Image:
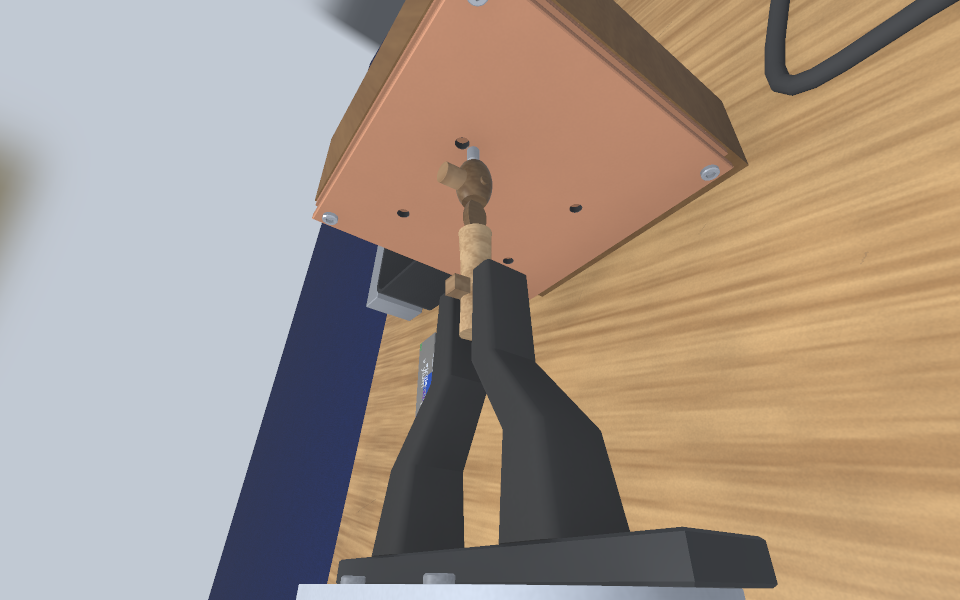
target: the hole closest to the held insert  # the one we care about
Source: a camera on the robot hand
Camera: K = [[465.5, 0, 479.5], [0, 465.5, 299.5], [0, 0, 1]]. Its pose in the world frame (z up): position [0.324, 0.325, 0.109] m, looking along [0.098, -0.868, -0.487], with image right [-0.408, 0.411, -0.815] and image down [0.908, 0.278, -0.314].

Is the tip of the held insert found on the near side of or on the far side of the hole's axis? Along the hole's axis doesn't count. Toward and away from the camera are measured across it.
Far side
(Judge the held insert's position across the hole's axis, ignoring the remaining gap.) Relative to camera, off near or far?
Far
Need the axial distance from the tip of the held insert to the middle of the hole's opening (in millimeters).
0.8
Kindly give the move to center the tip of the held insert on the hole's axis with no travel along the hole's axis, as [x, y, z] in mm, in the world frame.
[0.1, -0.2, 4.1]
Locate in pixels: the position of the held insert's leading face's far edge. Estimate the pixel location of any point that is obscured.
[472, 155]
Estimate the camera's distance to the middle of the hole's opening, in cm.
15.7 cm
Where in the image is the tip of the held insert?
[473, 150]
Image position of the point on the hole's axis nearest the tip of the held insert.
[462, 145]
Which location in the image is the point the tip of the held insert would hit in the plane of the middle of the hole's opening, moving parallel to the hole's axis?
[473, 148]
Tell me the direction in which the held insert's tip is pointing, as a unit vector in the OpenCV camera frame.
[-0.03, -0.90, 0.44]
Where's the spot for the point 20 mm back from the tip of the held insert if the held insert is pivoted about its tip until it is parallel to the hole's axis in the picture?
[471, 195]
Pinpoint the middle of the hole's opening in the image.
[462, 143]
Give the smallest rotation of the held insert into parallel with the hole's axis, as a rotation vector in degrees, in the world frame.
[3, -4, 3]
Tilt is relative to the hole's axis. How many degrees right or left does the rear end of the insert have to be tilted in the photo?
2° left.
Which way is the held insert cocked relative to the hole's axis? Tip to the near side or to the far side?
Near side
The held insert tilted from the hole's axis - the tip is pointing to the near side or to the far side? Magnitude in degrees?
5° to the near side
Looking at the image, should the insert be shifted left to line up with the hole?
Yes
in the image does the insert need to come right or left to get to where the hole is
left
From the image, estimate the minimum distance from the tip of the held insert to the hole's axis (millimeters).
4.1
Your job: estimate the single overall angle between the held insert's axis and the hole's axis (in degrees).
6
